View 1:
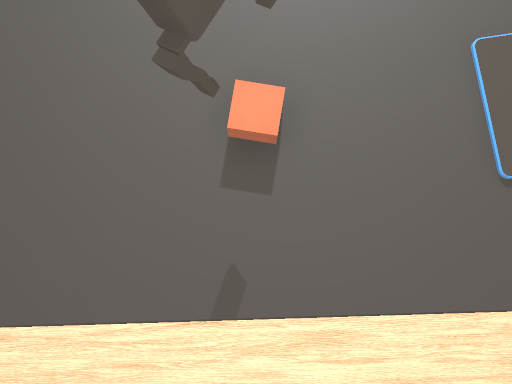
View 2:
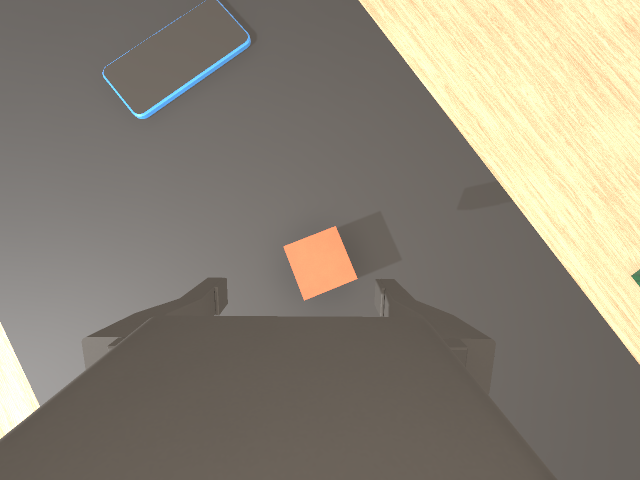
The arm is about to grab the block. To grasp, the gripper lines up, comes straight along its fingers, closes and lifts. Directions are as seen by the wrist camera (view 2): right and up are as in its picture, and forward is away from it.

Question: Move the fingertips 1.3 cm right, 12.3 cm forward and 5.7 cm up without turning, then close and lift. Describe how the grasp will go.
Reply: The fingers miss it, and close on air.

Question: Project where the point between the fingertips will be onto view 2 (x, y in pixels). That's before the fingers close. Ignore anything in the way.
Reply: (323, 210)
